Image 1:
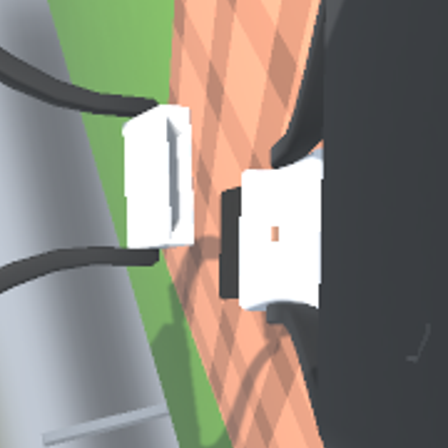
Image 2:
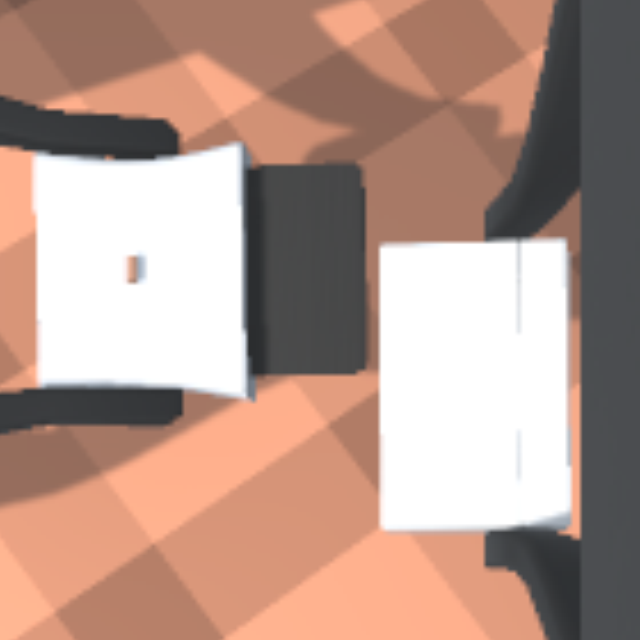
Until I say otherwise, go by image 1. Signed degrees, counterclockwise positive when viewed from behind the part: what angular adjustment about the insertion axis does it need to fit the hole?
+4
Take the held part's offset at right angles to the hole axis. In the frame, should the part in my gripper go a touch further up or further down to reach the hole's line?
up
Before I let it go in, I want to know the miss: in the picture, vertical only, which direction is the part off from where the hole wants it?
Down
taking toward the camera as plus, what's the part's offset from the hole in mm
-7.7 mm
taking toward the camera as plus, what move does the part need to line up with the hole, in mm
+7.7 mm
